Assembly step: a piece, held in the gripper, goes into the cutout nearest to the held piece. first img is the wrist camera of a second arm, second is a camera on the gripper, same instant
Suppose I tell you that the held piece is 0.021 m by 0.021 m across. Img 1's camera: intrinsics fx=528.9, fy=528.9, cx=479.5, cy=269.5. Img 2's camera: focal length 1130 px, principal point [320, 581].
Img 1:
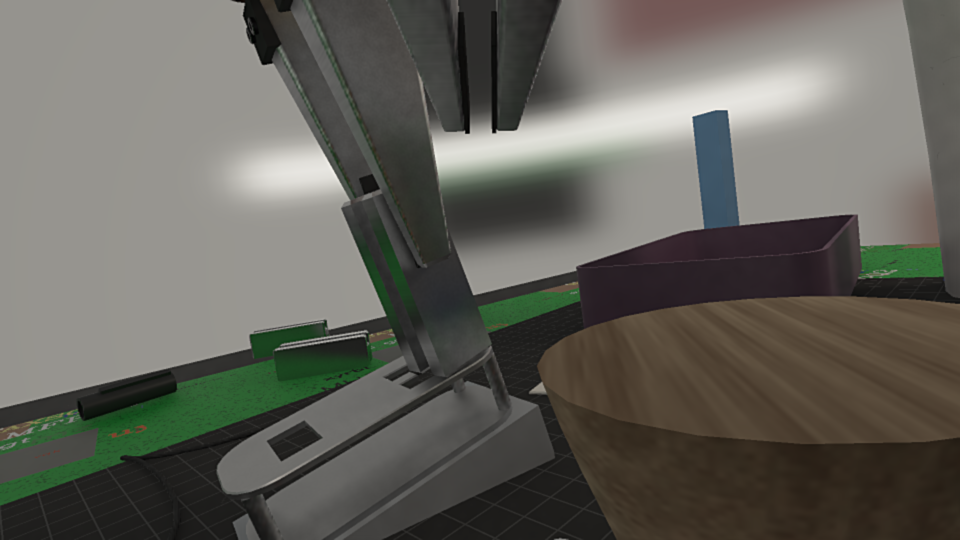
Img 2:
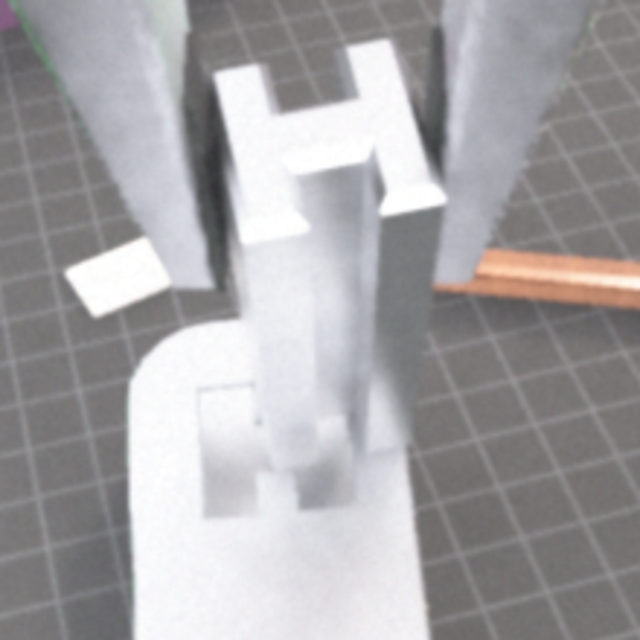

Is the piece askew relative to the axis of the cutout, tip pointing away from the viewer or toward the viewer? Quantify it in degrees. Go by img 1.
1° away
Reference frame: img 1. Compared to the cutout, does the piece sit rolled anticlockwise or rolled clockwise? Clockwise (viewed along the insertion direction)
anticlockwise
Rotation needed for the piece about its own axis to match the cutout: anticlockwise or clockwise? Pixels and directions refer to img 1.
clockwise
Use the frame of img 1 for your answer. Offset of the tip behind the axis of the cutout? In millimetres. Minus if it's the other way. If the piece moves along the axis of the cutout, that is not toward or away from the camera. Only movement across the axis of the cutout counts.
-5.6
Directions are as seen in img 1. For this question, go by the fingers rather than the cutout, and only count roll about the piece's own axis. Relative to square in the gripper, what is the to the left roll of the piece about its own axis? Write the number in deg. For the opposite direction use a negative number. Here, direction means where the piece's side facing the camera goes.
-12
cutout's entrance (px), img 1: [424, 366]
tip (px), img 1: [451, 360]
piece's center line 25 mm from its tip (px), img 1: [424, 293]
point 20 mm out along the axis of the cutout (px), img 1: [404, 313]
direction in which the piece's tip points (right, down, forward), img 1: [0.34, 0.92, 0.21]
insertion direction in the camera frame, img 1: [0.32, 0.93, 0.20]
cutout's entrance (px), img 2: [274, 443]
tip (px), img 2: [327, 399]
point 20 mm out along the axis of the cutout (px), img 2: [266, 378]
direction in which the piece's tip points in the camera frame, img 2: [0.02, 0.30, 0.95]
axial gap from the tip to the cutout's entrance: 0.4 mm
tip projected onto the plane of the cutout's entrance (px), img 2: [327, 401]
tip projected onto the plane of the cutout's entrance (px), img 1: [451, 361]
